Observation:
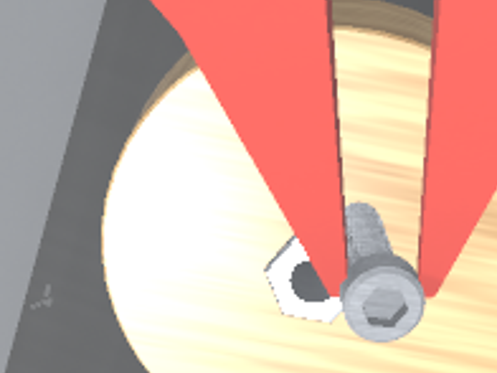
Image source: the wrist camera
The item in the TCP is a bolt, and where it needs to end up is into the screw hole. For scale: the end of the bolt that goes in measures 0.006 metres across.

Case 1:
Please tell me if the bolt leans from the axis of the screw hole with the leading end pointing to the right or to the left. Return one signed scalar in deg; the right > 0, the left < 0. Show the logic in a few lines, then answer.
Leading end at (358, 223)
20 mm back along its center line: (379, 290)
If it were straight, that would be at (354, 292)
The difference has a component of 24.6 px to the right
At about 8.79 px/mm, that's 24.6 / 8.79 = 2.8 mm
Its back end leans asin(2.8 / 20) = 8° that way, so its leading end points to the left
Answer: -8
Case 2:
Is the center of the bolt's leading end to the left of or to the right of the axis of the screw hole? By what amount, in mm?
Right, 5.3 mm
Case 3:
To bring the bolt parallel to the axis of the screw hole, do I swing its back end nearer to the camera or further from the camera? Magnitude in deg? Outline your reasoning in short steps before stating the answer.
Leading end at (358, 223)
20 mm back along its center line: (379, 290)
If it were straight, that would be at (354, 292)
The difference has a component of 3.1 px nearer to the camera
At about 8.07 px/mm, that's 3.1 / 8.07 = 0.4 mm
Its back end leans asin(0.4 / 20) = 1° that way, so its leading end points further from the camera
Answer: Further, 1°
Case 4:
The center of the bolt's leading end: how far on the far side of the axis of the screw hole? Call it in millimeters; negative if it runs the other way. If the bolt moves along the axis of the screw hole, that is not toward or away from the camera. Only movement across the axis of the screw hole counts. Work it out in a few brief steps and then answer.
Leading end at (358, 223), screw hole at (313, 281)
Gap along the axis ≈ 14.3 mm
Pushed straight in, it lands at (359, 182)
Its miss has a component of 102.4 px nearer to the camera
Scale that way ≈ 6.75 px/mm
Offset = 102.4 / 6.75 = 15.2 mm
Answer: -15.2
